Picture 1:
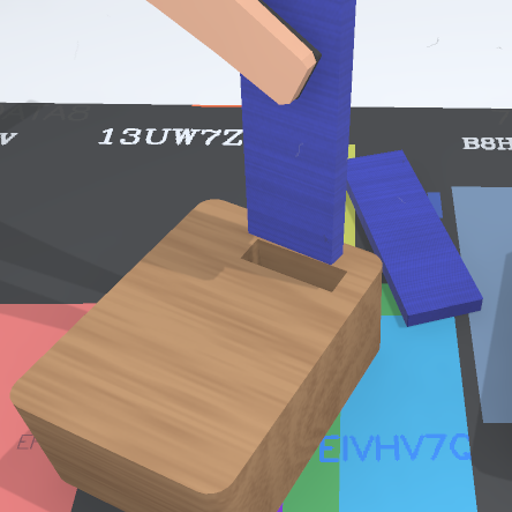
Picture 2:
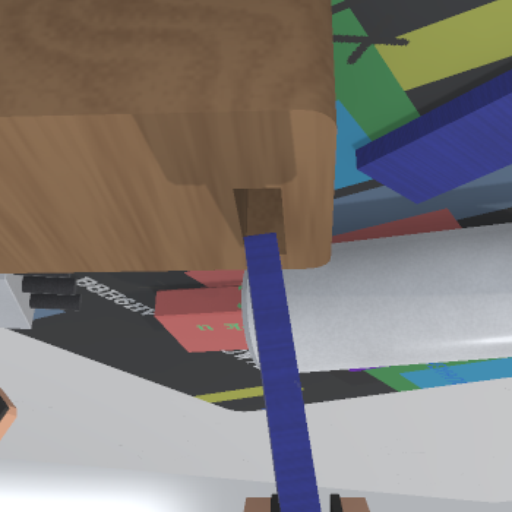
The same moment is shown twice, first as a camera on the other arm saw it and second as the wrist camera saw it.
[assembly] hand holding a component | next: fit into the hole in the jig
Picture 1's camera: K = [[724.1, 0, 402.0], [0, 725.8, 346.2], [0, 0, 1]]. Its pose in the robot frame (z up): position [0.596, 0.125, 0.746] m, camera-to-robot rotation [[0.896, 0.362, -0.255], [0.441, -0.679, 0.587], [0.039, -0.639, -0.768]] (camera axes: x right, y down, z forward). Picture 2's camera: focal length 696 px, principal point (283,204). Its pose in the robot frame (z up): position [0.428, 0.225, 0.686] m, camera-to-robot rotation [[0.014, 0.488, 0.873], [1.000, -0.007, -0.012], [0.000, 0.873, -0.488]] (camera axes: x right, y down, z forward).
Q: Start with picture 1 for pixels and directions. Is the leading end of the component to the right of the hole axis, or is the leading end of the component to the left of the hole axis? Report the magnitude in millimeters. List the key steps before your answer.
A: Tip at (295,244), hole at (293,264)
Gap along the axis ≈ 6.4 mm
Pushed straight in, it lands at (297,266)
Its miss has a component of 3.6 px to the right
Scale that way ≈ 4.59 px/mm
Offset = 3.6 / 4.59 = 0.8 mm
Final answer: right, 0.8 mm

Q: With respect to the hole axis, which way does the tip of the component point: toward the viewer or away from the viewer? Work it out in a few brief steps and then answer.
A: If it were straight, the component would be seen about 48° from end-on
It's seen about 55° from end-on
Its back end leans 55 - 48 = 7° away from the viewer, so its tip points toward the viewer
Final answer: toward

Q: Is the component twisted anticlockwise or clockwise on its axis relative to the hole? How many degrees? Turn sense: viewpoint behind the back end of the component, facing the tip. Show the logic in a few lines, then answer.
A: Across its tip, its midline runs from (254,228) to (337,260)
Matched to the hole, that would run from (253,229) to (338,259)
So it's rolled about 2° clockwise
Final answer: clockwise, 2°

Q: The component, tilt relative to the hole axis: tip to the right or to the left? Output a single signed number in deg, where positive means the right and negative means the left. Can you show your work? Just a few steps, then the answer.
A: Tip at (295,244)
30 mm back along its center line: (295,109)
If it were straight, that would be at (282,120)
The difference has a component of 13.4 px to the right
At about 5.51 px/mm, that's 13.4 / 5.51 = 2.4 mm
Its back end leans asin(2.4 / 30) = 5° that way, so its tip points to the left
Final answer: -5

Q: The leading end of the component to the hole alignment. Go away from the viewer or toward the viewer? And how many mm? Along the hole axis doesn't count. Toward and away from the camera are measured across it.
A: away, 0.6 mm

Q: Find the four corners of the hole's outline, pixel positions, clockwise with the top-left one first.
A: (257,238), (347,271), (332,292), (240,258)

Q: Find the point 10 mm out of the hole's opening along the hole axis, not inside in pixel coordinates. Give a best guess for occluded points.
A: (290,230)

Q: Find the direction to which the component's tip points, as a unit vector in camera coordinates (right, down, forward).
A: [-0.10, 0.74, 0.67]

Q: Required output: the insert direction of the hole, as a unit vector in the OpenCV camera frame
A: [-0.04, 0.64, 0.77]

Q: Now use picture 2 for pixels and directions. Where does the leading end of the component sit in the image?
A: (261,263)

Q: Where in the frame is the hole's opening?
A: (262,224)

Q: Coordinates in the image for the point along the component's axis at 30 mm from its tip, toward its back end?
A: (290,461)

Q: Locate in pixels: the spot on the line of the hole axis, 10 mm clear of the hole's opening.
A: (261,282)

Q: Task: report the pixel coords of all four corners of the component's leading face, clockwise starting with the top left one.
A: (243,235), (275,231), (277,287), (249,290)

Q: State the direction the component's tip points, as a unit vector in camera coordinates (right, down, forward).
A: [-0.15, -0.86, 0.49]

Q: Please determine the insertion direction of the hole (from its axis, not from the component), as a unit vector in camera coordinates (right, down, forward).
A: [0.00, -0.87, 0.49]

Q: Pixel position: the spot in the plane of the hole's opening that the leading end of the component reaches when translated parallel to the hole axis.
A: (262,227)
